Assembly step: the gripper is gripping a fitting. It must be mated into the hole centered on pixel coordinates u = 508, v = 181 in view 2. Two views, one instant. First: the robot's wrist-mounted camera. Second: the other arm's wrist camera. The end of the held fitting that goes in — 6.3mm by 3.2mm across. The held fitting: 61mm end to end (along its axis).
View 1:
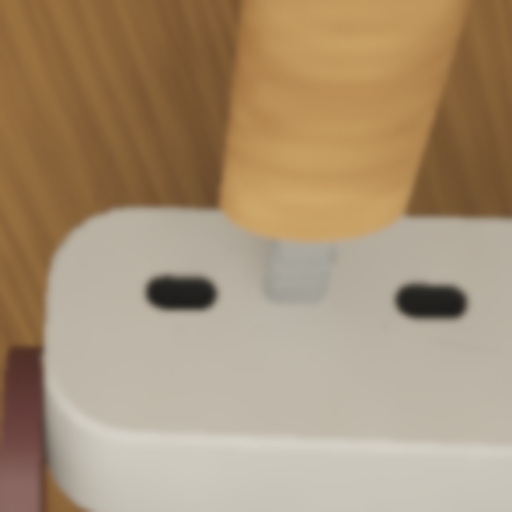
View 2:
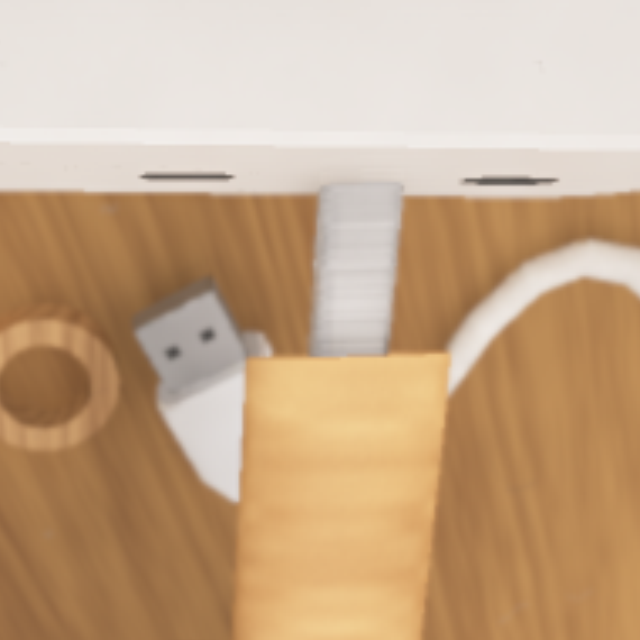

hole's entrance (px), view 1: (181, 292)
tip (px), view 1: (294, 291)
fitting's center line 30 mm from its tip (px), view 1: (346, 38)
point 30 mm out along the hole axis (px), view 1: (218, 51)
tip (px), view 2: (361, 184)
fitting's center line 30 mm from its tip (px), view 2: (330, 577)
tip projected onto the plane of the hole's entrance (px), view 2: (361, 179)
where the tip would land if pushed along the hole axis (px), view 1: (293, 293)
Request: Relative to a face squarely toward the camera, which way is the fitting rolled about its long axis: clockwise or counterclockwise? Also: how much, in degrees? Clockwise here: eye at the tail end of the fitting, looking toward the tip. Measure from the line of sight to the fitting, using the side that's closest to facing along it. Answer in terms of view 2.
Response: clockwise, 15°
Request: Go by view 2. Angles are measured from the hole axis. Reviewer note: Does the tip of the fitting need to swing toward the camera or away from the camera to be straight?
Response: The tip needs to swing 3° away from the camera.
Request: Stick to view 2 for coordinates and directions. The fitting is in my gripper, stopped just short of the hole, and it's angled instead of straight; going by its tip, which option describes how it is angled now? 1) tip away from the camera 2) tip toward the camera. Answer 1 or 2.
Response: 2
